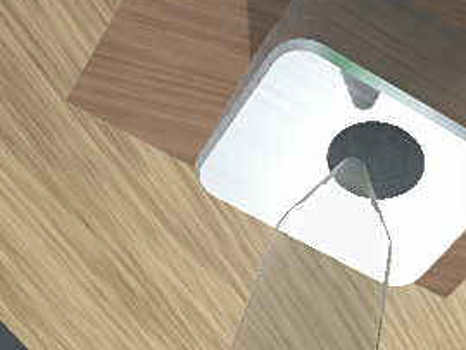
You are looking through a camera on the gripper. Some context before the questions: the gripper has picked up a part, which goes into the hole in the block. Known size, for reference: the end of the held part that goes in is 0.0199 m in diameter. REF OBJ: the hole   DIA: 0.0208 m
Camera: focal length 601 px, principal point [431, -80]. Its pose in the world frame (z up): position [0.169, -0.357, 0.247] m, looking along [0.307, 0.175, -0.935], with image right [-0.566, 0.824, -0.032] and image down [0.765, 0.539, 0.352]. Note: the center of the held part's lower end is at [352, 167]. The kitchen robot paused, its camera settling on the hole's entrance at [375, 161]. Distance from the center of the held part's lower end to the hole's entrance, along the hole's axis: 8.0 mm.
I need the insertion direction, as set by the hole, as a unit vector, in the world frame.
[0.00, 0.00, -1.00]

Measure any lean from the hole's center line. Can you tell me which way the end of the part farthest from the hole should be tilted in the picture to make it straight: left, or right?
Right

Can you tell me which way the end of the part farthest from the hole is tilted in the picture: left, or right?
Left

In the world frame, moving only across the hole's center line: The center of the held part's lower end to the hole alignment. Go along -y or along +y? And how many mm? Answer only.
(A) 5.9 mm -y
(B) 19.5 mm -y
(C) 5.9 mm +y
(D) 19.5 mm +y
C

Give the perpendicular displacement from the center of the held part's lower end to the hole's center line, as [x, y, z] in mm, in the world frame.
[2.8, 5.9, 0.0]

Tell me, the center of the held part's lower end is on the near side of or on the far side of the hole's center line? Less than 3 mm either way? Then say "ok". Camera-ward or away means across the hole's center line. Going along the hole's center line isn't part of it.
Near side
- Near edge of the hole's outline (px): [383, 121]
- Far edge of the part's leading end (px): [351, 177]
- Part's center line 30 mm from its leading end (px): [314, 316]
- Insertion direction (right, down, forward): [0.03, -0.35, 0.94]
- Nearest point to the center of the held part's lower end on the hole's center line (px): [370, 191]
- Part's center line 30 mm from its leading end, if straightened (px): [321, 319]
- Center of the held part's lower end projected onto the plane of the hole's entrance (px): [359, 139]
